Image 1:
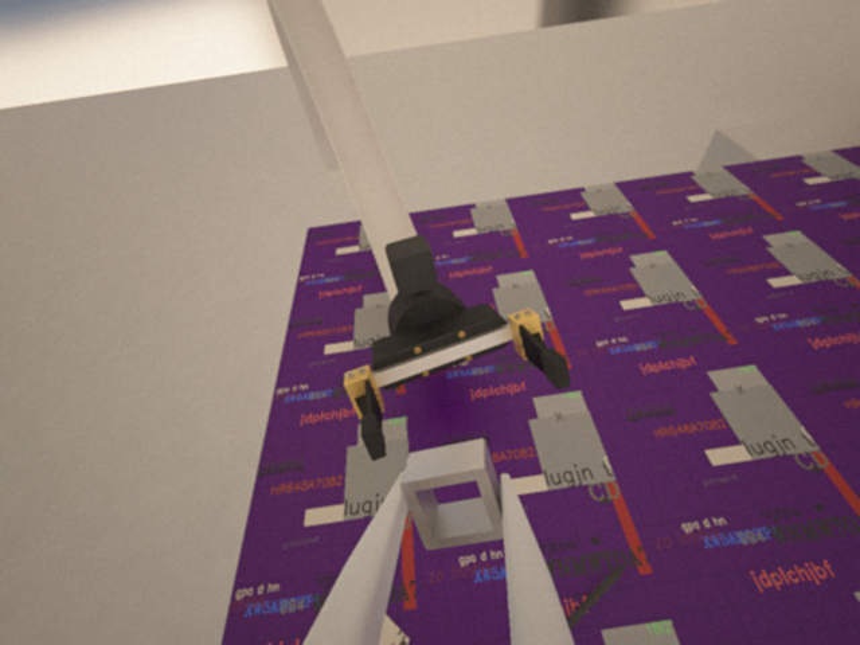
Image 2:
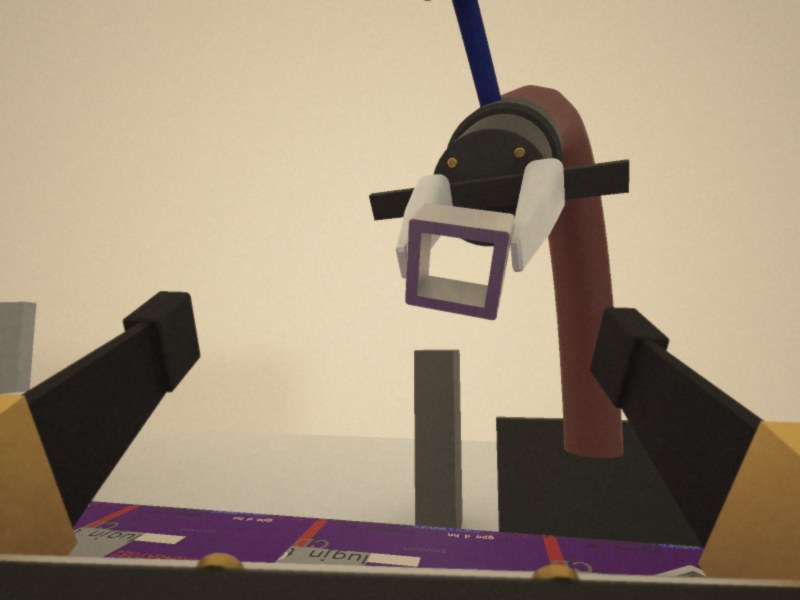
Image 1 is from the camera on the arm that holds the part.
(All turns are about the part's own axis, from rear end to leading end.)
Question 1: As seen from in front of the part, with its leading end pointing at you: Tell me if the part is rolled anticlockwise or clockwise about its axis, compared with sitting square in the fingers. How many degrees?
clockwise, 14 degrees
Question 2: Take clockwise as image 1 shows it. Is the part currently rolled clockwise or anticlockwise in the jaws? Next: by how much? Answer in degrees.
anticlockwise, 14 degrees
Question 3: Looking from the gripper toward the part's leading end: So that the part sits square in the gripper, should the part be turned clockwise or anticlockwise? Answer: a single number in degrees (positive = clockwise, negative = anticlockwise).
+14
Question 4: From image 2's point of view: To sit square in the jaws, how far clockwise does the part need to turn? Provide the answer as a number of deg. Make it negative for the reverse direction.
-14
